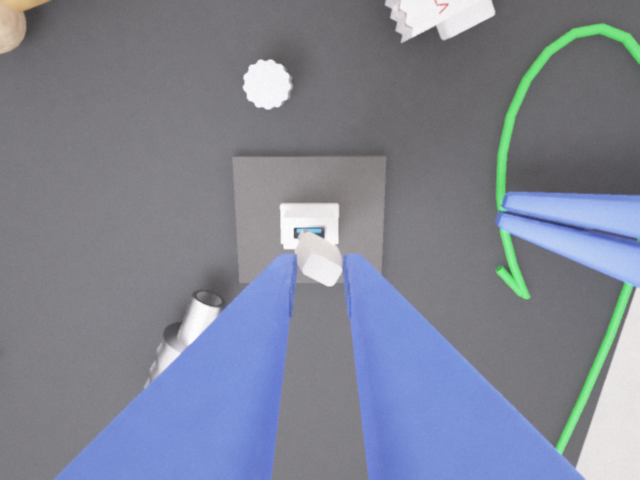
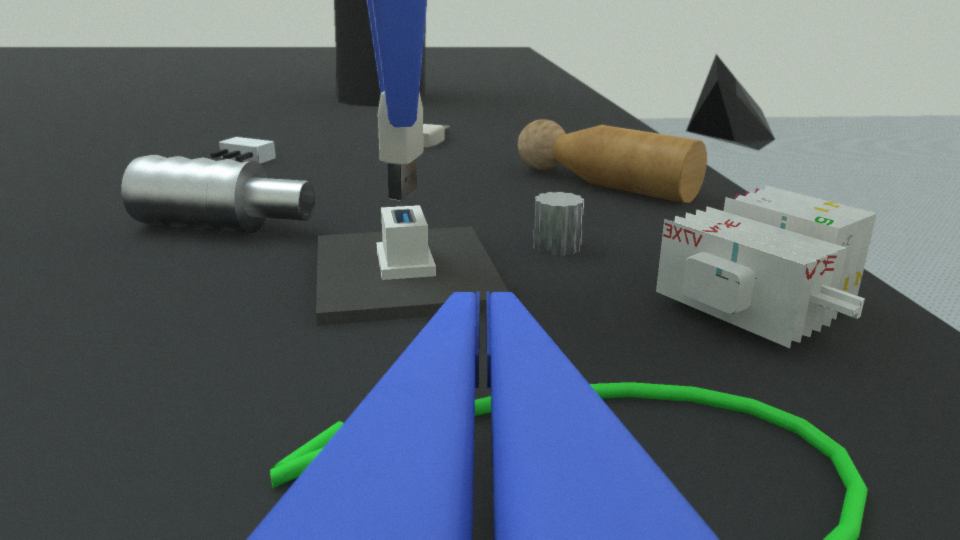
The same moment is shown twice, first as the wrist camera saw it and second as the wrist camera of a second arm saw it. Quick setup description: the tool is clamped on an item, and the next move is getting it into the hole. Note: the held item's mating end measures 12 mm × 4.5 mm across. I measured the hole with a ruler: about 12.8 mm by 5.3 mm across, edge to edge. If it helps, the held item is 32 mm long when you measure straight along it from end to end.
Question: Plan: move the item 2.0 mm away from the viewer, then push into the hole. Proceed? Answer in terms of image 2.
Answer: No. Tilt the item's tail end 6° away from the viewer, pivoting on its tip. Twist it 30° anticlockwise, as seen from its tail end. Then make that move, and guide it straight in.
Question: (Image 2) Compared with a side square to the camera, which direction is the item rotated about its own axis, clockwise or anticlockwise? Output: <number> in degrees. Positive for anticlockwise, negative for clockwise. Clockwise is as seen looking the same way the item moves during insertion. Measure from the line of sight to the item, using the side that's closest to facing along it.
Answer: -25
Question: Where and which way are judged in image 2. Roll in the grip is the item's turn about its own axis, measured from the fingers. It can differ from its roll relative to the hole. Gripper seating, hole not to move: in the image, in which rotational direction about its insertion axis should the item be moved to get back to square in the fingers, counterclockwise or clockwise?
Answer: Counterclockwise
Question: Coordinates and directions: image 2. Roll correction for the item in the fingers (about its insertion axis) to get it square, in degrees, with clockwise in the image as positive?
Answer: -30°
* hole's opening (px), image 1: (308, 233)
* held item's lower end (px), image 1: (313, 239)
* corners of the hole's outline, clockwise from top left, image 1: (293, 227), (324, 227), (324, 239), (293, 239)
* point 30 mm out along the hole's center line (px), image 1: (307, 258)
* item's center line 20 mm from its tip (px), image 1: (318, 257)
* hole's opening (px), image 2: (403, 216)
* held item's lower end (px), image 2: (403, 193)
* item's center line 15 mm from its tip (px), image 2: (401, 147)
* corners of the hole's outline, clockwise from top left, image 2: (393, 210), (409, 209), (414, 222), (397, 223)
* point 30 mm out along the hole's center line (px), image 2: (400, 122)
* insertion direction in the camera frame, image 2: [-0.01, 0.92, 0.39]
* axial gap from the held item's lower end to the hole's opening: 8.2 mm
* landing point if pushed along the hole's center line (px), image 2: (404, 218)
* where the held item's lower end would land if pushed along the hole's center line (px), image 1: (314, 233)
